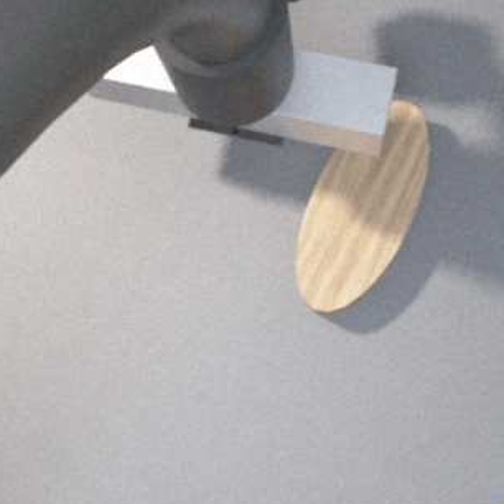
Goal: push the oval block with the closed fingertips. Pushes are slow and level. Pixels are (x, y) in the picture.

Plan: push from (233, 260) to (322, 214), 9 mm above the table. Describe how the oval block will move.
It slides along with almost no turn.
